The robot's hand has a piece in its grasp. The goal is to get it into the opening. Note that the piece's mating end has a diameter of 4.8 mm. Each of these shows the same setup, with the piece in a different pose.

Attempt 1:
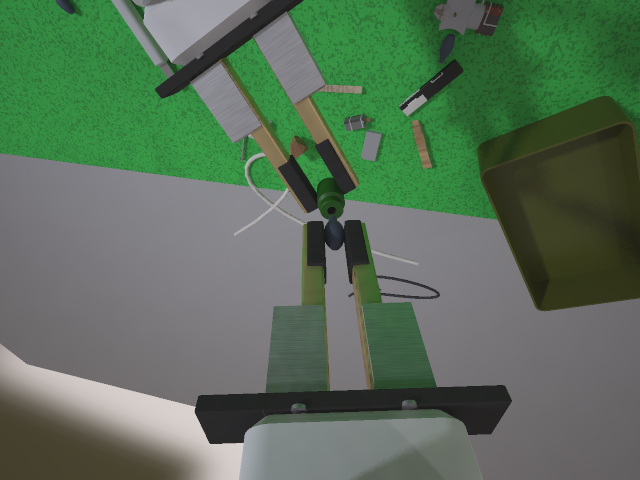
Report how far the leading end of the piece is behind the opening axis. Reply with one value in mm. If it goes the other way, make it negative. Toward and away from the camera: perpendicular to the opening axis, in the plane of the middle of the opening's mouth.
0
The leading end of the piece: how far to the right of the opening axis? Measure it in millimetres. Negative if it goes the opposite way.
0
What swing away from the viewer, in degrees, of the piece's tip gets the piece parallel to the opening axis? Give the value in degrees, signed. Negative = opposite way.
0.0
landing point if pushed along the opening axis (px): (331, 210)

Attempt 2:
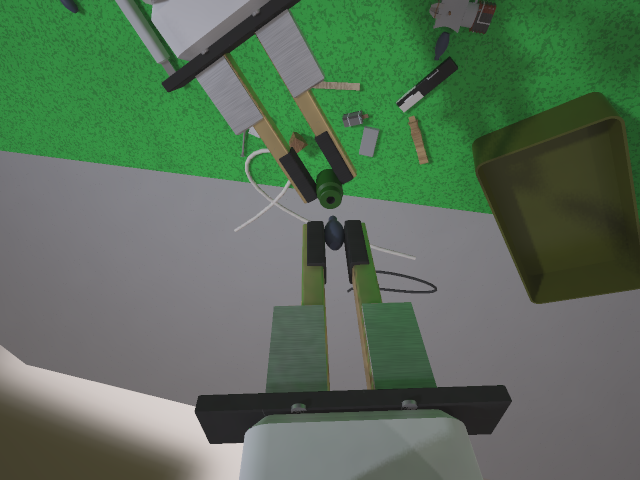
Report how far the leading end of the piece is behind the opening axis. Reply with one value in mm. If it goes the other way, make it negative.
0
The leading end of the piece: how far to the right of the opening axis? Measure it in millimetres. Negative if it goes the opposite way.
0
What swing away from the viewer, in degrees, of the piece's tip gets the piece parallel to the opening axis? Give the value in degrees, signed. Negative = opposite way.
0.0
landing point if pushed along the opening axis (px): (330, 200)
